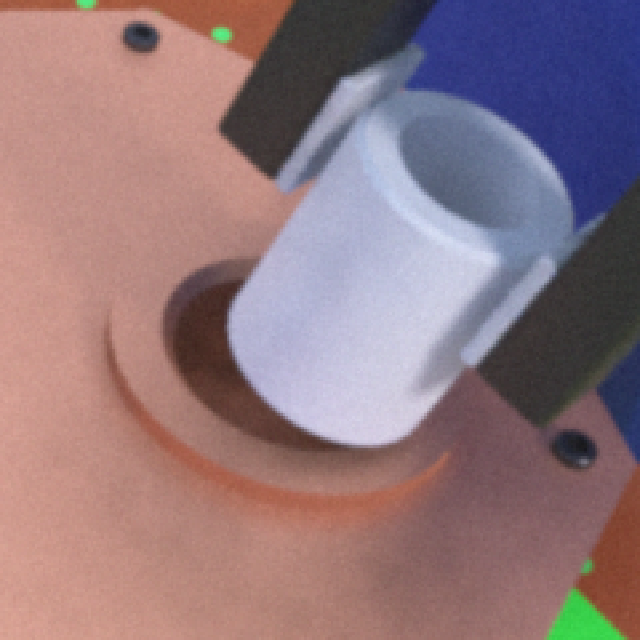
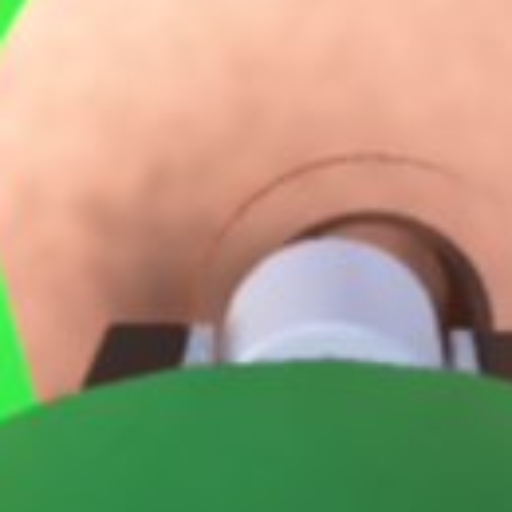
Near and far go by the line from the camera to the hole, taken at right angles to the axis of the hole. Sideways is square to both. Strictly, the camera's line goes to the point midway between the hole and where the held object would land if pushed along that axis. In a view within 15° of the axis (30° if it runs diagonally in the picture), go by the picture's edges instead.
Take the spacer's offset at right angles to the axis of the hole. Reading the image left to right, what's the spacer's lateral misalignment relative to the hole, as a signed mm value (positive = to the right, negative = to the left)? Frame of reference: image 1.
+4.4 mm

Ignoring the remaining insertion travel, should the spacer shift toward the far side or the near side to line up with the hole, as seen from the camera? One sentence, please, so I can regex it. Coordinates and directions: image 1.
It should shift toward the far side.

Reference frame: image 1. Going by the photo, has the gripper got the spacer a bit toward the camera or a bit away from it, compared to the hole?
A bit toward the camera, 2.3 mm.

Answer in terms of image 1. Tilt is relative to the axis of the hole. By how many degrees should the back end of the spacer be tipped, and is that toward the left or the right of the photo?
10°, toward the left.

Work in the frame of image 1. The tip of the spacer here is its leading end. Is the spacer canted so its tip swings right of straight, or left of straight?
Left
